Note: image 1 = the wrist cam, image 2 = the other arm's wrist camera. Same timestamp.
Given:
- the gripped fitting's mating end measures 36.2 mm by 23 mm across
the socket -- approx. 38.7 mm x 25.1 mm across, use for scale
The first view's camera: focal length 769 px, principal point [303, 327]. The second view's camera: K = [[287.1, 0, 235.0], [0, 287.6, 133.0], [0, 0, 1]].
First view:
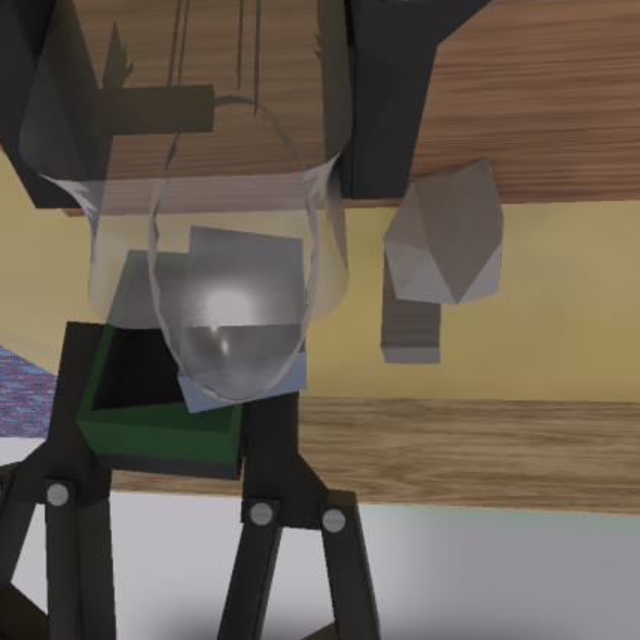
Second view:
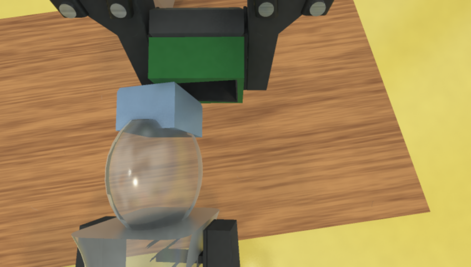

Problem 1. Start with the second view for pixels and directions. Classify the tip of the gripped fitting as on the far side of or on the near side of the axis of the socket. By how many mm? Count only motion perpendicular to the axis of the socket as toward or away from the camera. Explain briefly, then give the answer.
The second view: tip at [162, 95], socket at [204, 93]
The first view: tip at [251, 337], socket at [174, 333]
Let g be the gap along the axis, d the offset away from the second view's camera, and s the offset to the right in the second view
s ≈ -16.3 mm
In the second view it looks 1.1 mm out along the axis: 0.98 g + 0.21 d + 0.02 s = 1.1
In the first view it looks 15.0 mm across the axis (right is positive): 0.58 d - 0.81 s = 15.0
Solving: g = 0.8 mm, d = 3.1 mm
Answer: Far side, 3.1 mm
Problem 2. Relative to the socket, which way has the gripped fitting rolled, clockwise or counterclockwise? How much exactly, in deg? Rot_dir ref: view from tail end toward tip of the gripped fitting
Counterclockwise, 7°
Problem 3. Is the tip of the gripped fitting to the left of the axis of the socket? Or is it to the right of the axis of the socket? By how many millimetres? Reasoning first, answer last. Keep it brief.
Tip at [162, 95], socket at [204, 93]
Gap along the axis ≈ 0.7 mm
Pushed straight in, it lands at [162, 93]
Its miss has a component of 41.7 px left
Scale that way ≈ 2.56 px/mm
Offset = 41.7 / 2.56 = 16.3 mm
Answer: Left, 16.3 mm
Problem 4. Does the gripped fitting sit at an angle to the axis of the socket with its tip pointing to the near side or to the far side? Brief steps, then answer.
If it were straight, the gripped fitting would be seen about 78° from end-on
It's seen about 77° from end-on
Its tail end leans 78 - 77 = 1° to the near side, so its tip points to the far side
Answer: Far side
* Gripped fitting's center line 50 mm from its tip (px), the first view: [222, 163]
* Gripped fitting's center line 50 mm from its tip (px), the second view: [160, 224]
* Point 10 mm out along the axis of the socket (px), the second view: [204, 118]
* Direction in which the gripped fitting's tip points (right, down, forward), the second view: [-0.01, -0.99, 0.10]
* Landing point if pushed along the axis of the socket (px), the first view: [251, 339]
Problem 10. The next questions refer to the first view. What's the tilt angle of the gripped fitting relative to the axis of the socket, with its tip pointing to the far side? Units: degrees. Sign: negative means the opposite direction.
1
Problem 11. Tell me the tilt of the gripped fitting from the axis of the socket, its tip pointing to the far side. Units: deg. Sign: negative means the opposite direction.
1
